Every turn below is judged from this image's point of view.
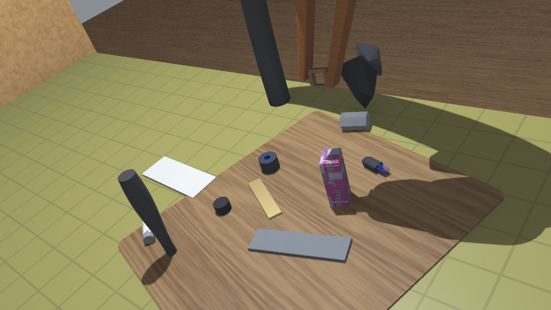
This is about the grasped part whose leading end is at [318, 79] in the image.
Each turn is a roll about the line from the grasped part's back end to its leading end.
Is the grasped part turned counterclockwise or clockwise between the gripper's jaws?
Counterclockwise
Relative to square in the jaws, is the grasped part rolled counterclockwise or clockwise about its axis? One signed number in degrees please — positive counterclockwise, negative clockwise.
+16
